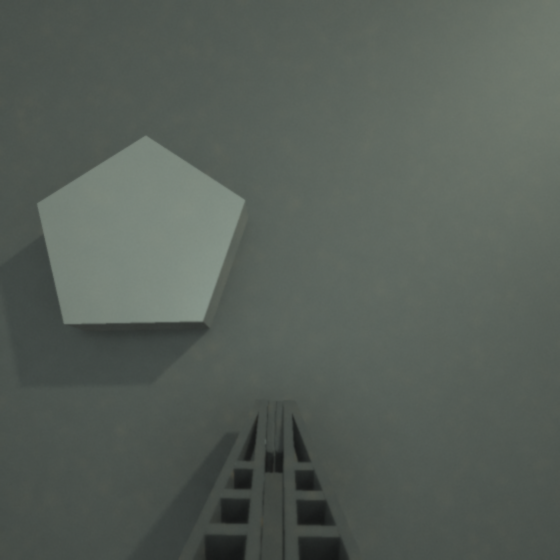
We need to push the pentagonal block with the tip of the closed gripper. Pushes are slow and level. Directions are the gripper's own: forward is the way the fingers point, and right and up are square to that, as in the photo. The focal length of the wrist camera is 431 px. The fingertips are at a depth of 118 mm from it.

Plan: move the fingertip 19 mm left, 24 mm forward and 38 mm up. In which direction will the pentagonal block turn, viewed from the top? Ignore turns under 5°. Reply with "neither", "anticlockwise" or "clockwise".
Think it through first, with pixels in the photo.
The push goes from [275, 410] to [216, 252].
In the photo, it goes mostly up.
The center of mass is at [146, 241].
The push's line passes right of the center of mass.
Pushing up, right of the center of mass, turns it counterclockwise.
Answer: anticlockwise
